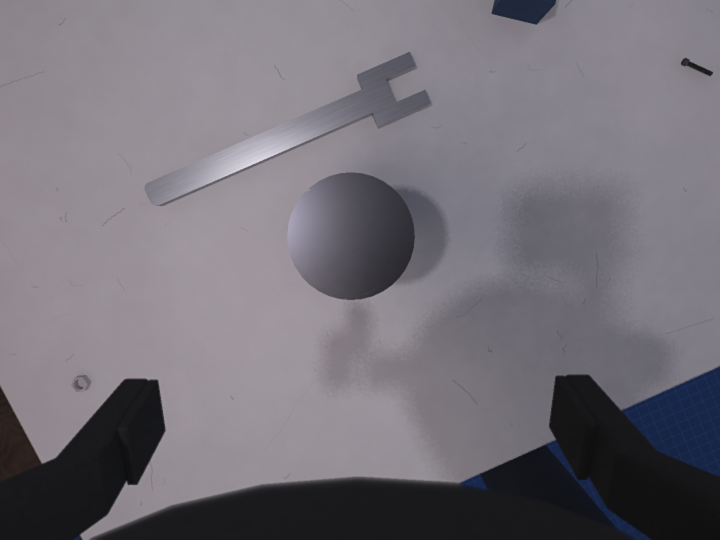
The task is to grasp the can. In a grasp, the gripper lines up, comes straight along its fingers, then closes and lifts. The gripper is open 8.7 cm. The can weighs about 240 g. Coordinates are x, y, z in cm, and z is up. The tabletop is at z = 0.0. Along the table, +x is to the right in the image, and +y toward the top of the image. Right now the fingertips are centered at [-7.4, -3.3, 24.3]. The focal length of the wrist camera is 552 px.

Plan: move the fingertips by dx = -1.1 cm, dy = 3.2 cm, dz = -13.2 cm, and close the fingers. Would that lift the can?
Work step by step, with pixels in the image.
Open fingertips: [237, 240] and [427, 239]
Their height above the table: 11.1 cm
Way in: clear.
The fingers overlap it by 2.6 cm from their tips.
Width at the pads: 5.3 cm
Once gripped, the pads press on it about 5° from head-on.
Weight: about 240 g
Center of mass: [352, 233]
The pads can hold that.
Answer: Yes.
